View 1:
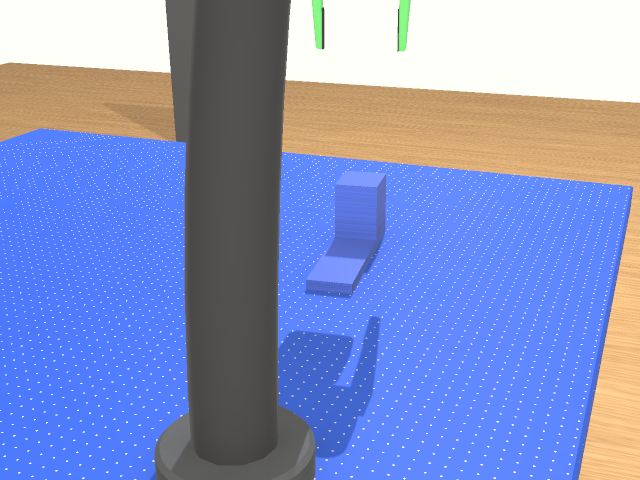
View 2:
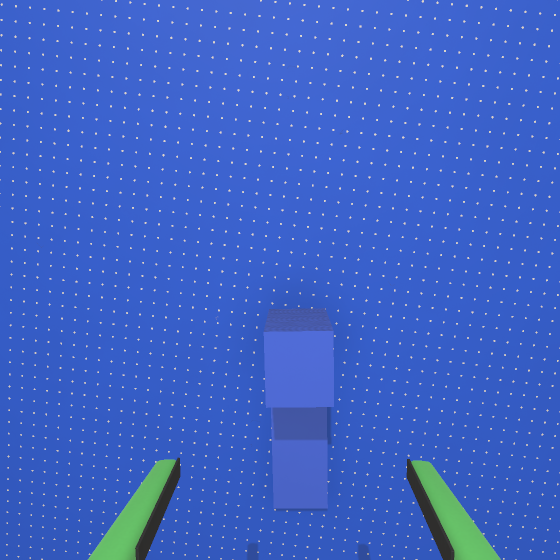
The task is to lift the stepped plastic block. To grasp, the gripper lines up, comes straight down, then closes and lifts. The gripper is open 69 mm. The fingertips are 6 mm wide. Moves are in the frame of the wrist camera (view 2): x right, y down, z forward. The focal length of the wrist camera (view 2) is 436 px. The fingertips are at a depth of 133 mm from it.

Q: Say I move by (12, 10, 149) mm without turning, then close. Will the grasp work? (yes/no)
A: yes

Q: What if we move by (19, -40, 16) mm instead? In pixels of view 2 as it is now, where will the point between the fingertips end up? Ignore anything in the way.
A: (345, 329)

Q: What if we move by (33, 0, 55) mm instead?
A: (365, 412)
